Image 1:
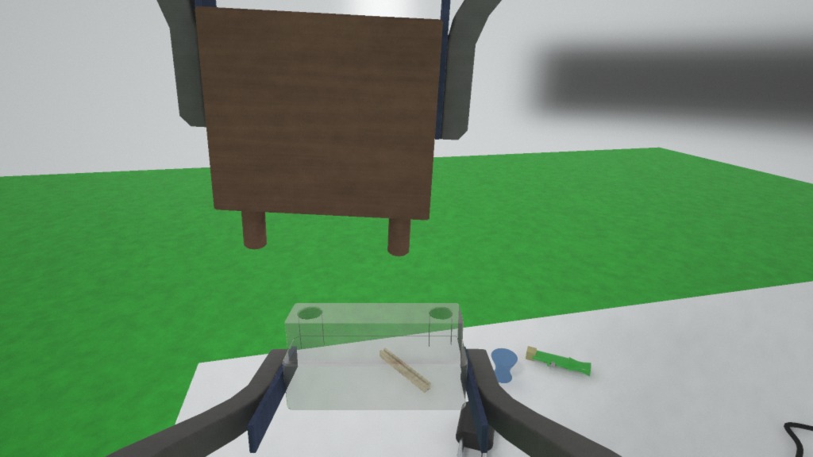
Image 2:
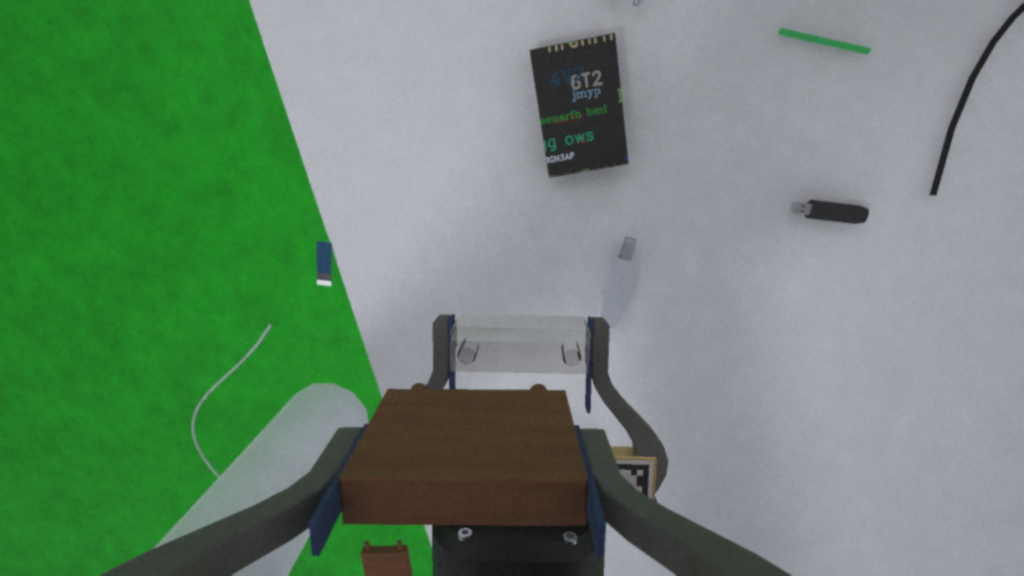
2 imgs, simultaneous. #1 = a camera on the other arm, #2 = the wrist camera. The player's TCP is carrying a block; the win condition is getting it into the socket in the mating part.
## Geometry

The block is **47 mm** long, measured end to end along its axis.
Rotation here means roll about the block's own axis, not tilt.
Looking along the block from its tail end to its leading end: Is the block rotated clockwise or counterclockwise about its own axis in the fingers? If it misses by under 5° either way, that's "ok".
ok
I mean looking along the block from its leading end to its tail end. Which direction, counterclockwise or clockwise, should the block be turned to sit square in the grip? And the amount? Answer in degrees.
0°
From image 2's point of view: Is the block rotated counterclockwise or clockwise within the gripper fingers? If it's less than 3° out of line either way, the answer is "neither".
neither
